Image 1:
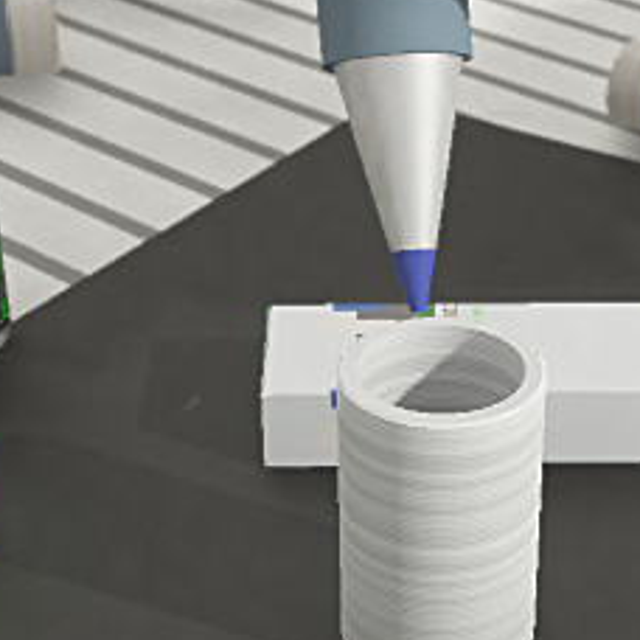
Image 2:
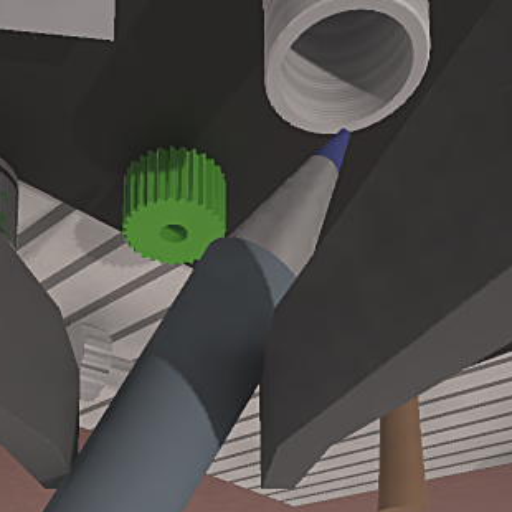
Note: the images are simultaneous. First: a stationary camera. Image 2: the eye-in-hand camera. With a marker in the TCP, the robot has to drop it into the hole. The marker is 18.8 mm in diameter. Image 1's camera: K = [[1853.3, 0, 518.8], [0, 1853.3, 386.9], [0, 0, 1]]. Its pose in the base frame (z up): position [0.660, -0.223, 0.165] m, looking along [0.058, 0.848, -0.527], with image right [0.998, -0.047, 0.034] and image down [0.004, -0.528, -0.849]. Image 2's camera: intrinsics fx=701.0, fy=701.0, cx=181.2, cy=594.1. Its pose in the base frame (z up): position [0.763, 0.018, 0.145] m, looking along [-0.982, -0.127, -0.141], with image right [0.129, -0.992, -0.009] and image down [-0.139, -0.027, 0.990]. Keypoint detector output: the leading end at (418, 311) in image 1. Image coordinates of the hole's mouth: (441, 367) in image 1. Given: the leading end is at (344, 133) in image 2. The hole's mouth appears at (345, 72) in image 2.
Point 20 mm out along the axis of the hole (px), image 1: (443, 227)
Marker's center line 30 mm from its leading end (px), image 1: (398, 70)
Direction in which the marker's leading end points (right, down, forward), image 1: [0.08, 1.00, 0.05]
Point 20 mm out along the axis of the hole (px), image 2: (348, 180)
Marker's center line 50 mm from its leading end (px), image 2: (196, 376)
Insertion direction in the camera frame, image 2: [0.01, -0.99, 0.14]
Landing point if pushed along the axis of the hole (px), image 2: (343, 88)
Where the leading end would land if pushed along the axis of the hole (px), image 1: (418, 371)
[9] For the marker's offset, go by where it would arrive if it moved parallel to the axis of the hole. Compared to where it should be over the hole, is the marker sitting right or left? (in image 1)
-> left
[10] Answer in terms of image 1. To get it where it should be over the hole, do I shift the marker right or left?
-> right
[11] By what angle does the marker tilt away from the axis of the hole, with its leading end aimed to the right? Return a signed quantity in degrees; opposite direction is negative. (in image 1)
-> 5.3
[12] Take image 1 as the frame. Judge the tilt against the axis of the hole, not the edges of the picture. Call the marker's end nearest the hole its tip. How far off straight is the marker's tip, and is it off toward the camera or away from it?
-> 29.5°, toward the camera
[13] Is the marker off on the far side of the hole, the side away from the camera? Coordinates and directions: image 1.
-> No
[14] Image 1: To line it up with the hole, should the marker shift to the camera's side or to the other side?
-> the other side
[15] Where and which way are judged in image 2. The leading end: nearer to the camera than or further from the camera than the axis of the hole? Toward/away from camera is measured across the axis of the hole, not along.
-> Further
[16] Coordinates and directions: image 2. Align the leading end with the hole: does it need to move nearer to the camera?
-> Yes
